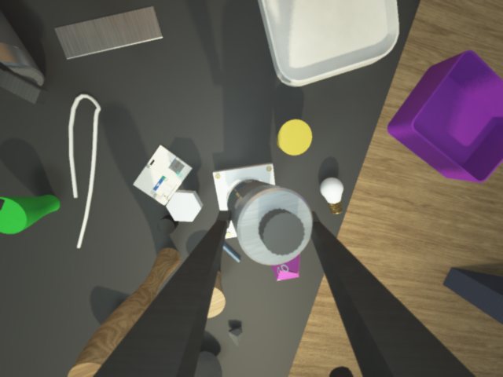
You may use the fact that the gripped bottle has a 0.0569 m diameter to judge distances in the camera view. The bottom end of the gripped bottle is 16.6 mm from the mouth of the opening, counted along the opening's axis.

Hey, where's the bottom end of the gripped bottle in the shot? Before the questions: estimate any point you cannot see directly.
(249, 201)
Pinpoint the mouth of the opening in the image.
(248, 198)
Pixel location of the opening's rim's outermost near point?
(244, 177)
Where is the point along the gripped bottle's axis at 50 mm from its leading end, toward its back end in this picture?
(259, 211)
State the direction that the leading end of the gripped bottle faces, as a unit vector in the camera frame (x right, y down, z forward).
[-0.21, -0.12, 0.97]
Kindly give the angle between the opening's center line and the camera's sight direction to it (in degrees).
16°
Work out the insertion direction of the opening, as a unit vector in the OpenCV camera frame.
[-0.06, -0.21, 0.97]
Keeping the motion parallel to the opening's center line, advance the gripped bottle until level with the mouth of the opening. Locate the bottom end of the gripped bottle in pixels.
(248, 198)
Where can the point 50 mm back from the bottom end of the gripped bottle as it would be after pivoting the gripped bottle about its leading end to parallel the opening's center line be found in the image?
(252, 216)
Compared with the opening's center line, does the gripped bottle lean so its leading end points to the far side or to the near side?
Far side
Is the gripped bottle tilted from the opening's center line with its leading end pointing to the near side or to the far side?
Far side
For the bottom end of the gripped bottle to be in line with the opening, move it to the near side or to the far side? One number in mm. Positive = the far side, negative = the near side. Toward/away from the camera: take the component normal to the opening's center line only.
0.5
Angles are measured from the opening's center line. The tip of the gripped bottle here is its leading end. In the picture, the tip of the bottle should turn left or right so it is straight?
right
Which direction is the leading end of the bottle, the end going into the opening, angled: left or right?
left
